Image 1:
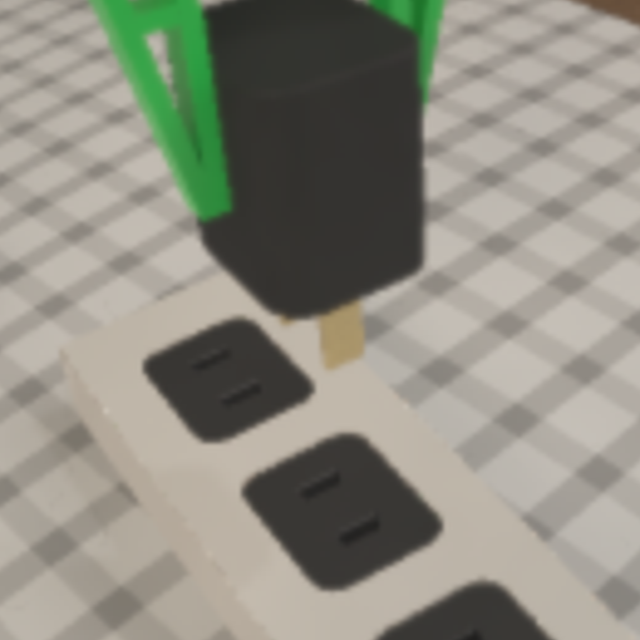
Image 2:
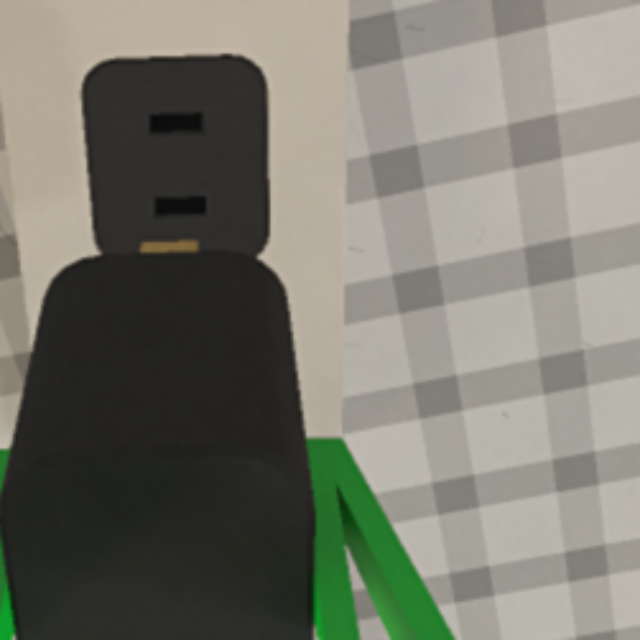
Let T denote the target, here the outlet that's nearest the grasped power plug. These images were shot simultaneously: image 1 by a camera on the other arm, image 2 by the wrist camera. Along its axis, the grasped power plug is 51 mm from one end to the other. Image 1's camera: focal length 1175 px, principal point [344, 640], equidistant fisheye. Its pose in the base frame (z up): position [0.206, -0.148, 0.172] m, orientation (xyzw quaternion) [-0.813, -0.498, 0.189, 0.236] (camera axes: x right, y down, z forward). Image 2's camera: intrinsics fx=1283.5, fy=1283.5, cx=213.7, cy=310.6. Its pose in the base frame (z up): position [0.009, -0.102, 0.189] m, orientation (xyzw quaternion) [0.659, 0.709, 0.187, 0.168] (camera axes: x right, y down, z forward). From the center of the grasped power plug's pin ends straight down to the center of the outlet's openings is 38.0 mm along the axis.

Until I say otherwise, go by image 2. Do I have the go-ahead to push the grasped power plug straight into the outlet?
Yes. It's lined up and straight, so guide it straight in.
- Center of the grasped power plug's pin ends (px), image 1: [321, 340]
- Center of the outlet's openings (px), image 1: [340, 506]
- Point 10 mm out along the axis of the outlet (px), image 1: [335, 467]
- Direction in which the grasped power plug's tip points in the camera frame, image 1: [0.07, 0.57, 0.82]
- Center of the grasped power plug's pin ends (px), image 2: [172, 295]
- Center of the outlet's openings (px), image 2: [178, 166]
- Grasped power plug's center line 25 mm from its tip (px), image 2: [168, 416]
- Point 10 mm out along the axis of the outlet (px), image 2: [176, 194]
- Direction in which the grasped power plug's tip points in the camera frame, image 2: [-0.01, -0.49, 0.87]
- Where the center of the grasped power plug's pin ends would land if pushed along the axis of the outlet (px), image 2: [178, 167]
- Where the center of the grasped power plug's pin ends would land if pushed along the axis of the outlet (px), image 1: [340, 507]
